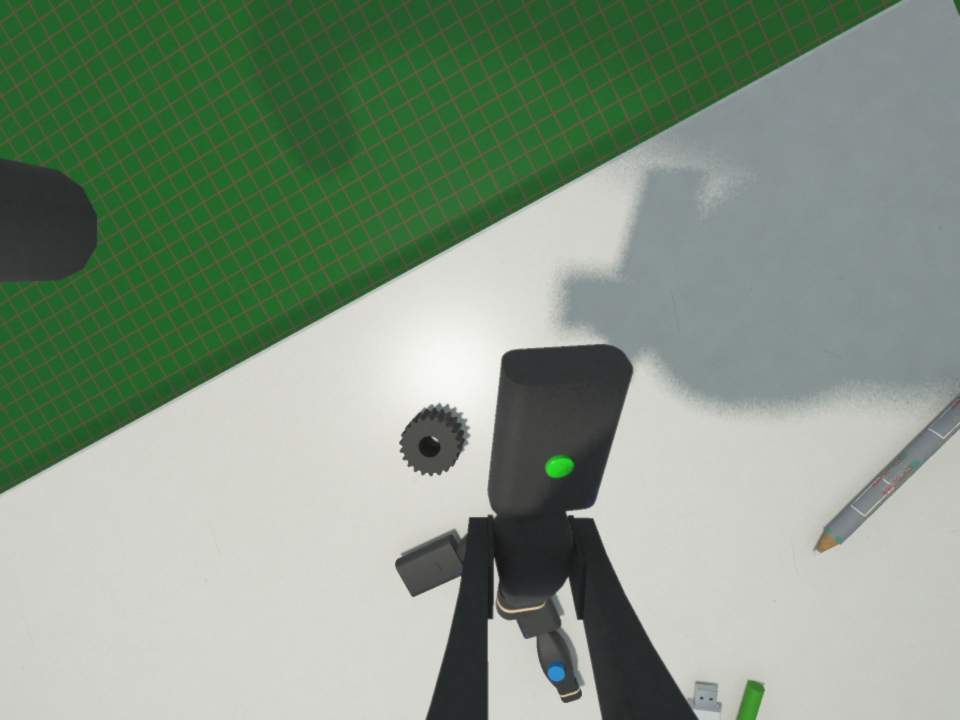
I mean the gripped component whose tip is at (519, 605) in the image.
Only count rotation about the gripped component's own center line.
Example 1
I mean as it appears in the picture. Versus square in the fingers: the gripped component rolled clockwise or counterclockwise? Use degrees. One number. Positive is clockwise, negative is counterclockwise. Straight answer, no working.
-11
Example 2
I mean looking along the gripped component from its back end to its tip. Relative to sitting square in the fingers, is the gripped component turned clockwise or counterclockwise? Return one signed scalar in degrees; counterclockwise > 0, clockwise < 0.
11
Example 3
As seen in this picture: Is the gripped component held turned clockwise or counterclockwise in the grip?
Counterclockwise
